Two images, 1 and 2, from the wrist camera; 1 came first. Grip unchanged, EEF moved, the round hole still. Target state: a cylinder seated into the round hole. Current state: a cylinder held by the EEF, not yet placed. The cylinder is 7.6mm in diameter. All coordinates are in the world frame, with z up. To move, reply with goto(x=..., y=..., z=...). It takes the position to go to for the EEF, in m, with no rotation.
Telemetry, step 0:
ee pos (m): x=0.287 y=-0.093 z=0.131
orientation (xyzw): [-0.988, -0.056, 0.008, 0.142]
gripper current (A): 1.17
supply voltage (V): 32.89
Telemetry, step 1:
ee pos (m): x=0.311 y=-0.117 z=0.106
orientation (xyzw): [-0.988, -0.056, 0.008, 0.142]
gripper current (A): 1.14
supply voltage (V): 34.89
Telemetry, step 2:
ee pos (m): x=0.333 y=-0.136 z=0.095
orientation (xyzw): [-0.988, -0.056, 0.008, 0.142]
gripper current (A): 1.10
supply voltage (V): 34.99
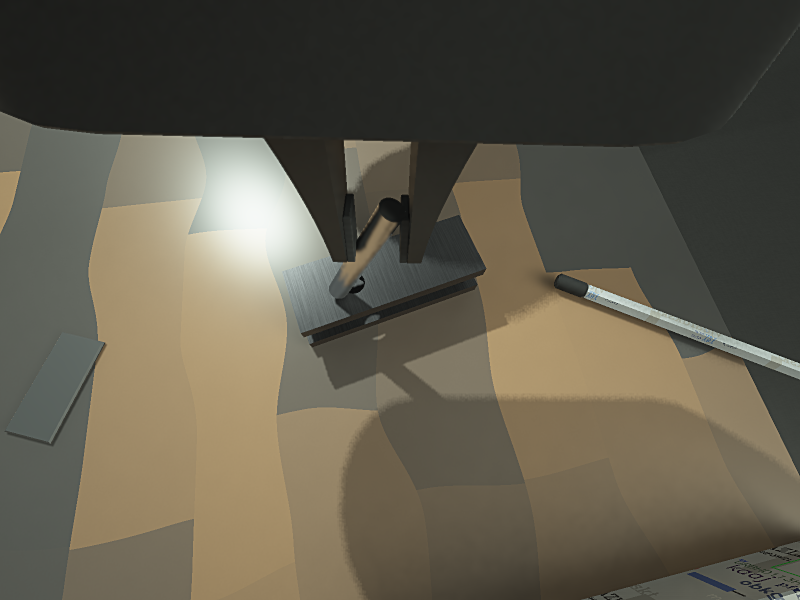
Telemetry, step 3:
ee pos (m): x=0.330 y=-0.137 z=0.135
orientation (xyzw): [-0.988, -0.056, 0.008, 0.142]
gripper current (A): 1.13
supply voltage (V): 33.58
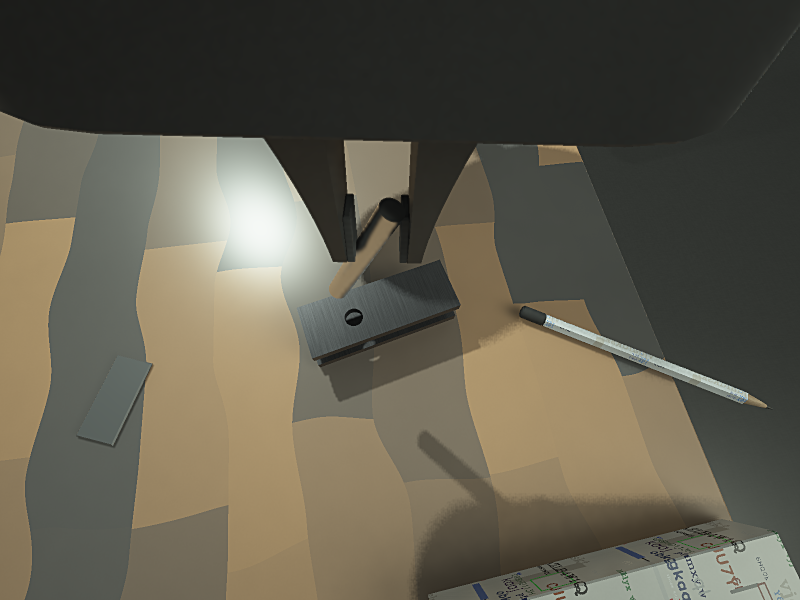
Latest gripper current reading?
1.13 A
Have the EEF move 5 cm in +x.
goto(x=0.380, y=-0.137, z=0.135)
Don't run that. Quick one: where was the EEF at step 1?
x=0.311 y=-0.117 z=0.106
